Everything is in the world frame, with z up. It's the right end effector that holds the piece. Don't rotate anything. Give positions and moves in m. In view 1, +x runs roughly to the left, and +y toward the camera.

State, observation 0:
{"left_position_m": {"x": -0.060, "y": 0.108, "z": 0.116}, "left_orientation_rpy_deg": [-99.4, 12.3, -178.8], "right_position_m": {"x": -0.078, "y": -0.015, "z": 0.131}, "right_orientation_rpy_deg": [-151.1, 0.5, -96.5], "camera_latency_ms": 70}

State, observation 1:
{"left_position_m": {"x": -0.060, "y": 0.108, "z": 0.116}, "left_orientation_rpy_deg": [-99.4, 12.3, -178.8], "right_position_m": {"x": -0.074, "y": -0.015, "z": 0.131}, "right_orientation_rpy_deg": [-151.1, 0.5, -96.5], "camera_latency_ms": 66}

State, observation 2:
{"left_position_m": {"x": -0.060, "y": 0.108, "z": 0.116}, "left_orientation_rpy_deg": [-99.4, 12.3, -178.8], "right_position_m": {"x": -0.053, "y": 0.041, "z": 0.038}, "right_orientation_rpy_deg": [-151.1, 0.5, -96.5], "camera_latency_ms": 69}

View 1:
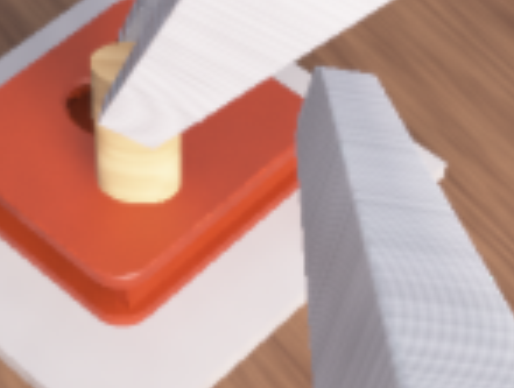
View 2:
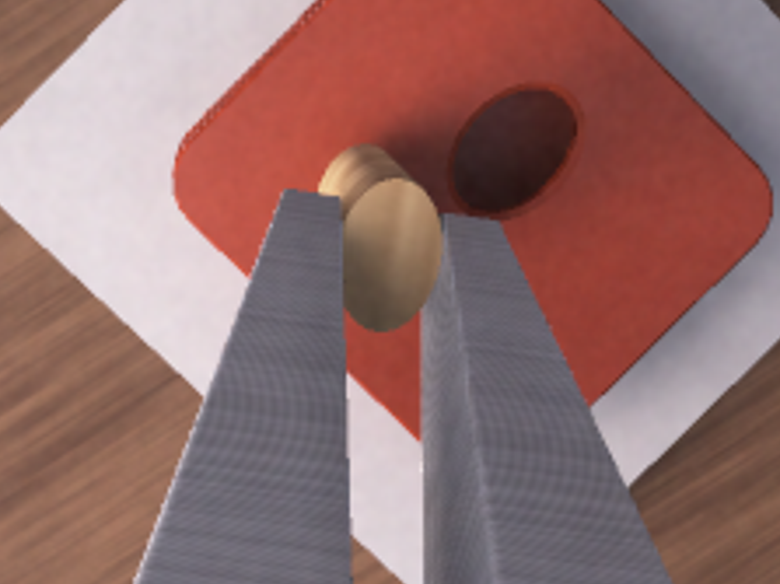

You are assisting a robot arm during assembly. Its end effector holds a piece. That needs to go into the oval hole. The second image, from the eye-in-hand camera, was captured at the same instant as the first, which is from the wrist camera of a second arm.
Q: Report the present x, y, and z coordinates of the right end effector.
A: {"x": -0.053, "y": 0.041, "z": 0.038}
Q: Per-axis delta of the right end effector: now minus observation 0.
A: {"x": 0.025, "y": 0.056, "z": -0.093}
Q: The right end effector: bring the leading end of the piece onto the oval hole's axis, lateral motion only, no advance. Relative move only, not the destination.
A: {"x": 0.007, "y": -0.016, "z": 0.000}
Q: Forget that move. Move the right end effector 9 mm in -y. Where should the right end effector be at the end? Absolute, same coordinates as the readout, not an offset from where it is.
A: {"x": -0.053, "y": 0.032, "z": 0.038}
